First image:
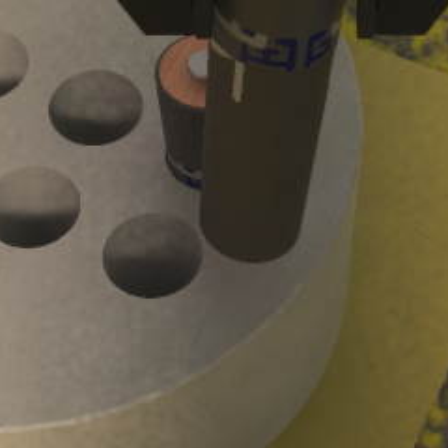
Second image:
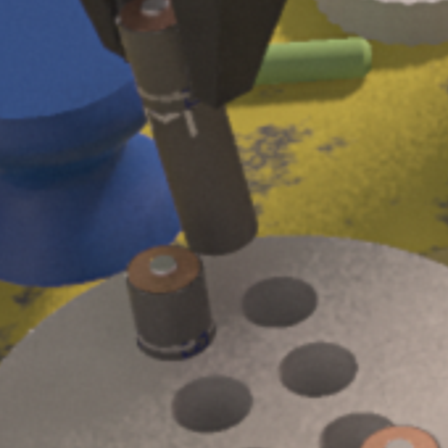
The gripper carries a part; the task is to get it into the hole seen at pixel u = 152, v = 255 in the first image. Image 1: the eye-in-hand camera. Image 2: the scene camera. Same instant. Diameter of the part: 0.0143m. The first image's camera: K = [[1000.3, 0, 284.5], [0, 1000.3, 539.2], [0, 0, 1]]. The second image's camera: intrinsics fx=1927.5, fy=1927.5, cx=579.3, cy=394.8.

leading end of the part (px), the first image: (250, 222)
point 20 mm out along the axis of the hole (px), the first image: (133, 162)
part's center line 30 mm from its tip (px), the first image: (272, 46)
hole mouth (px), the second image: (279, 302)
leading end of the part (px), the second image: (222, 234)
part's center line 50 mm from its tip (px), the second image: (156, 10)
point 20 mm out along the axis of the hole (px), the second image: (268, 222)
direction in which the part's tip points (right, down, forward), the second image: [0.11, 0.73, 0.68]
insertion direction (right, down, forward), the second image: [-0.01, 0.71, 0.71]
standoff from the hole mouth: 8.6 mm
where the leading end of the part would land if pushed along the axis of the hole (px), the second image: (228, 267)
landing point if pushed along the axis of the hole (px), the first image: (252, 259)
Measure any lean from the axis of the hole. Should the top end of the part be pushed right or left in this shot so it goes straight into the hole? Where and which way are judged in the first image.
Left.
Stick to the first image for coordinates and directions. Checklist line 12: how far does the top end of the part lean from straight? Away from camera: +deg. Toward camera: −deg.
2°
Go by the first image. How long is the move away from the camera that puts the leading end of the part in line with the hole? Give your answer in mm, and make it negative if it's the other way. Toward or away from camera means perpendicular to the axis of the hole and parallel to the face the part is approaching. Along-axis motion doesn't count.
2.7
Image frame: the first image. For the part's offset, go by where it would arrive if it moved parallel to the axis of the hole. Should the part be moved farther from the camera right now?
Yes
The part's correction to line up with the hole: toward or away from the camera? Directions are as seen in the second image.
Toward
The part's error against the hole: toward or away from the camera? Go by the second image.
Away
